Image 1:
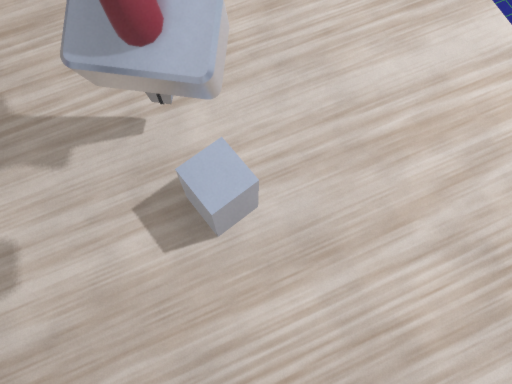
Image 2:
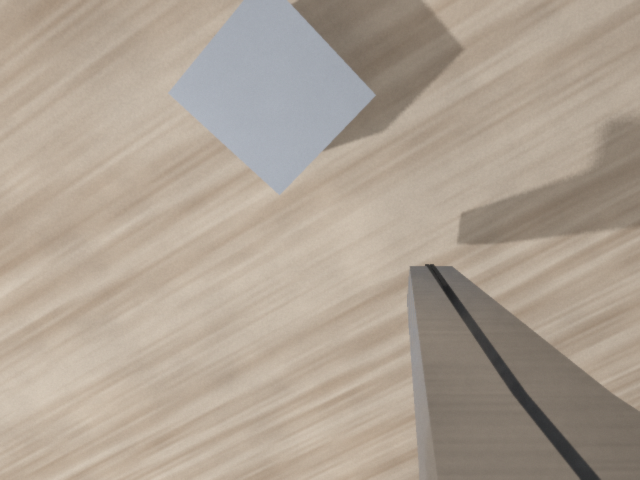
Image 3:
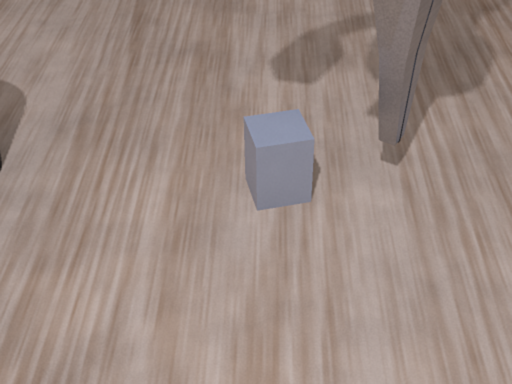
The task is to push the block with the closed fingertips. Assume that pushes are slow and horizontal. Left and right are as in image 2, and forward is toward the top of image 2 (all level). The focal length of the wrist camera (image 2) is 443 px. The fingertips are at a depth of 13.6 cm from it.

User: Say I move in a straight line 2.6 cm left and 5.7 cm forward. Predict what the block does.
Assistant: It slides, and turns counterclockwise by about 30° (seen from above).

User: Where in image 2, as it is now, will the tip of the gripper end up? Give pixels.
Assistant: [348, 83]

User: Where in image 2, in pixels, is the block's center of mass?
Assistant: [279, 91]

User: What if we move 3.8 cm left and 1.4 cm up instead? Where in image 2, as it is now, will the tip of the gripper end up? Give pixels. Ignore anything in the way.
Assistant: [304, 302]

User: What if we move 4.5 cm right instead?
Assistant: [572, 280]

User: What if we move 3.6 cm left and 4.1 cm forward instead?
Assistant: [311, 146]
